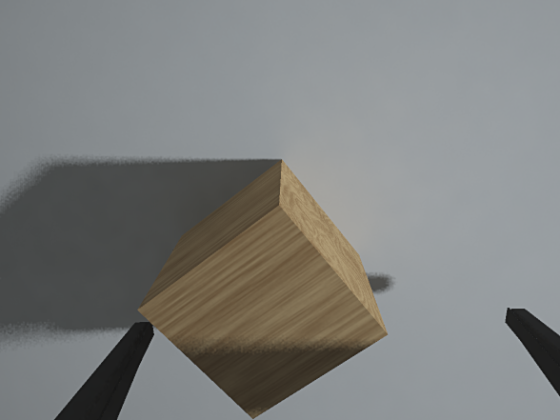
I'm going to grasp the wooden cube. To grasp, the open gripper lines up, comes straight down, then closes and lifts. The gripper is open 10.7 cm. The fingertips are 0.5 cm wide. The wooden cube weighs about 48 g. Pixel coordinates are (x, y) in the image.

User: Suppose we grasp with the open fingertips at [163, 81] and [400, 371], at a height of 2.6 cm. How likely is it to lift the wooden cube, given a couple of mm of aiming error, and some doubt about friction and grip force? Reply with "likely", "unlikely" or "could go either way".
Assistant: likely
